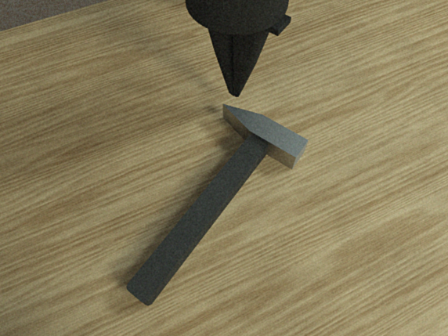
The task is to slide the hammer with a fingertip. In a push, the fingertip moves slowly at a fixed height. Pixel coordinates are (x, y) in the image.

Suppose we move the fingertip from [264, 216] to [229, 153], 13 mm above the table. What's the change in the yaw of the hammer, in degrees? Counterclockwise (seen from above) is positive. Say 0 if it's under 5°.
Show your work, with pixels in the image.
In the image, it goes mostly up.
The center of mass is at [261, 144].
The push's line passes left of the center of mass.
Pushing up, left of the center of mass, turns it clockwise.
Answer: -35
